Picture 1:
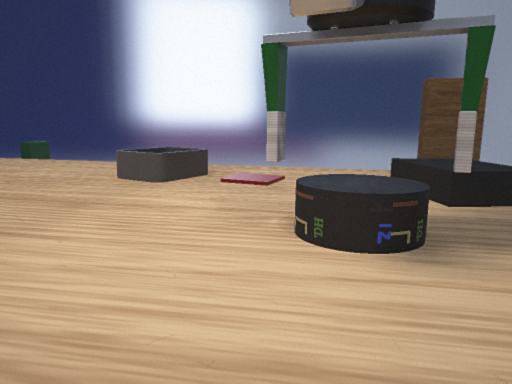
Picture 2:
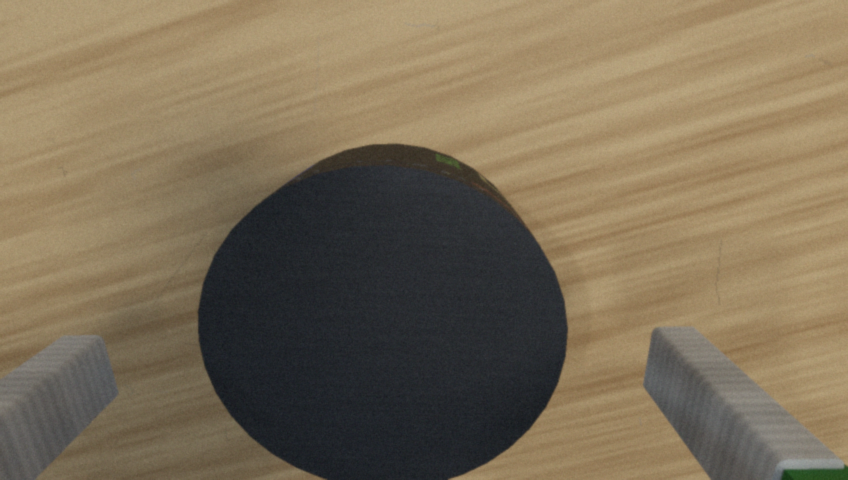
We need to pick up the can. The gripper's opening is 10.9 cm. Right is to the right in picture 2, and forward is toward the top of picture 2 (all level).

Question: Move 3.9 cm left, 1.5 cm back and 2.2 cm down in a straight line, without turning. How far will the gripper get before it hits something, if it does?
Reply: About 2.6 cm
